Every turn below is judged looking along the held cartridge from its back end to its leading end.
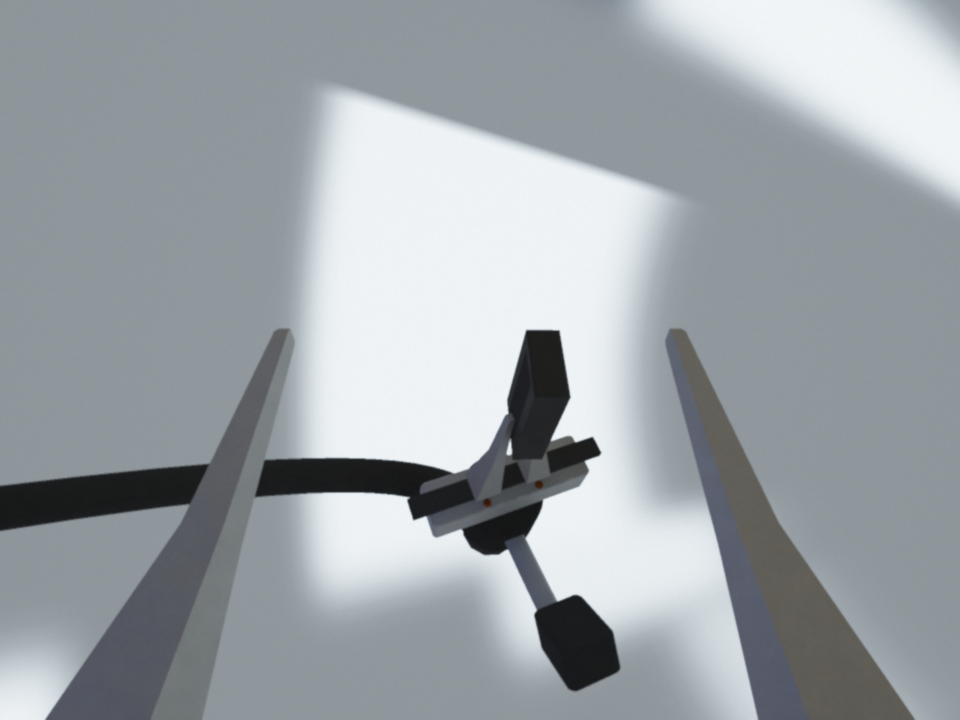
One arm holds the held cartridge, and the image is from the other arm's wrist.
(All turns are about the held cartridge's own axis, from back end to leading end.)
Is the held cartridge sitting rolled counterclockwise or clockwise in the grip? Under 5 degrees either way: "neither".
counterclockwise
